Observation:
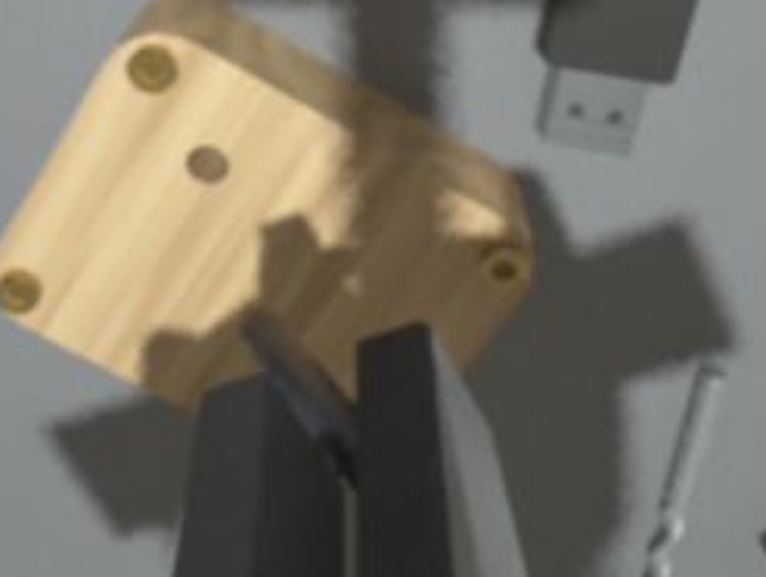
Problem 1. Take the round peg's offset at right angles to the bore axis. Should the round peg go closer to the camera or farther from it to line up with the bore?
Closer
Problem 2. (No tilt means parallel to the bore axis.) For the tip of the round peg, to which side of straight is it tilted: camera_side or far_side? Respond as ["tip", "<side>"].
["tip", "far_side"]
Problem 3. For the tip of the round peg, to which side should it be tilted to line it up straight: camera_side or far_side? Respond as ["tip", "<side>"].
["tip", "camera_side"]
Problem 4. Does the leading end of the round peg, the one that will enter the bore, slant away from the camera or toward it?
away
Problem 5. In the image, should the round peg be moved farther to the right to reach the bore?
No
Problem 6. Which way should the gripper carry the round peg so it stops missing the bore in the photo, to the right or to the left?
It should carry it to the left.
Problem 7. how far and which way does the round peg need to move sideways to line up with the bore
11.1 mm left
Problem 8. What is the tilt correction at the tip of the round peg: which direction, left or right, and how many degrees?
Right, 23°
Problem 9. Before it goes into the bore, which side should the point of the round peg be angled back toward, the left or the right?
It should be angled back toward the right.
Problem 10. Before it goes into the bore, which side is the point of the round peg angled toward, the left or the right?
It's angled toward the left.
